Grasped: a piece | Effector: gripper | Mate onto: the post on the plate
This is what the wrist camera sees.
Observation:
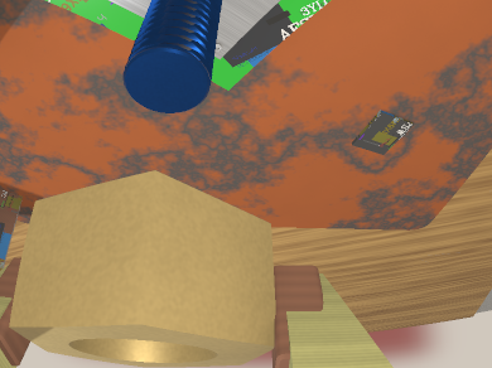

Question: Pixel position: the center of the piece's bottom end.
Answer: x=151, y=240
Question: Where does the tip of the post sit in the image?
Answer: x=165, y=84
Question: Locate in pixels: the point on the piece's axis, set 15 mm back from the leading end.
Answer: x=144, y=321
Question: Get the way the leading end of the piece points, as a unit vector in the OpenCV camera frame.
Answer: [-0.03, -0.90, 0.44]
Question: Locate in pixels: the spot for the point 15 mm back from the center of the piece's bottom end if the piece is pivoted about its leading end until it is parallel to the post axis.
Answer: x=141, y=321
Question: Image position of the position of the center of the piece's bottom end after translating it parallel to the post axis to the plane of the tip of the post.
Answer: x=180, y=73
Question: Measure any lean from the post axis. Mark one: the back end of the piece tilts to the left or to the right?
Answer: right
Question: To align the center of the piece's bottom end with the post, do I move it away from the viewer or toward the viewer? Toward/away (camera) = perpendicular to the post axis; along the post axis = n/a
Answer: away
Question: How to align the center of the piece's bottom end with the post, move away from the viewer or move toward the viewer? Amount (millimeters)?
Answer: 4.8 mm away
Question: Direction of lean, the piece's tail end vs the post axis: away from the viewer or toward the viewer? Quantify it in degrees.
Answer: 0.7 degrees toward
